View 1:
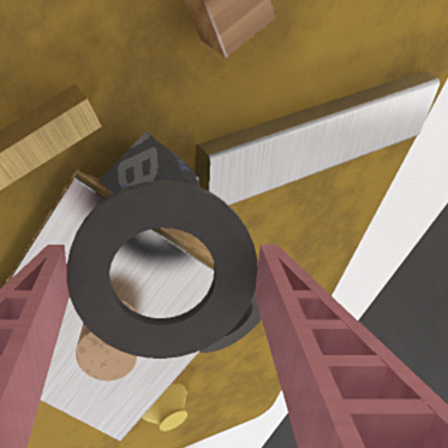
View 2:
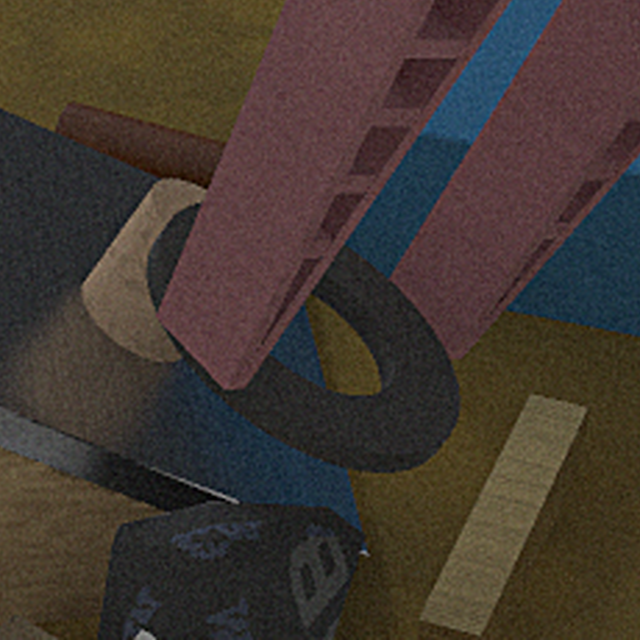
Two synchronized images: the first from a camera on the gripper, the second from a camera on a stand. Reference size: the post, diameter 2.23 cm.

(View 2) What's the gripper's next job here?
Swing the held object's back end 3 degrees further from the camera, pivoting on its leading end. Shift the held object 25.1 mm to the left and 35.1 mm further from the camera. Then push it straight on.
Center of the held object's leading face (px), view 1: (162, 272)
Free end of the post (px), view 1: (106, 356)
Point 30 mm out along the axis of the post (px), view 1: (97, 411)
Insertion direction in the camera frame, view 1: [-0.01, -0.45, 0.89]
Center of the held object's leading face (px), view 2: (297, 342)
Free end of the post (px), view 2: (204, 221)
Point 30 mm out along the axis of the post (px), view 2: (296, 96)
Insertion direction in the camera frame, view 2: [-0.54, 0.77, 0.35]
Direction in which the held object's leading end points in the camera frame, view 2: [-0.52, 0.76, 0.39]
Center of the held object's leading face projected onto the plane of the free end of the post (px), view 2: (265, 385)
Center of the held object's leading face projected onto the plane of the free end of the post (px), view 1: (162, 259)
